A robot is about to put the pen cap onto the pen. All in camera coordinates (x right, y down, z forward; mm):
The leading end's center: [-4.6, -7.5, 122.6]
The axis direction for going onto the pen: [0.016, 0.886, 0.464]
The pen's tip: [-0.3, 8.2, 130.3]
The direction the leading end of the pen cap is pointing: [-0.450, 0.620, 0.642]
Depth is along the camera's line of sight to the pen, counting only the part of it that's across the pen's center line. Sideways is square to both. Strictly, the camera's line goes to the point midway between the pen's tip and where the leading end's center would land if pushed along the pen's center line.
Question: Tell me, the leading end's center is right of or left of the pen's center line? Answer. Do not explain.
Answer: left
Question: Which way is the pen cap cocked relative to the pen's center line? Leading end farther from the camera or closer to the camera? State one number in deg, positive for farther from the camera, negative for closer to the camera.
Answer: 19
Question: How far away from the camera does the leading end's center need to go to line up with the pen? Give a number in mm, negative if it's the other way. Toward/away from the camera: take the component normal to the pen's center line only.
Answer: -1
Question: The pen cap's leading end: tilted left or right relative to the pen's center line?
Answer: left
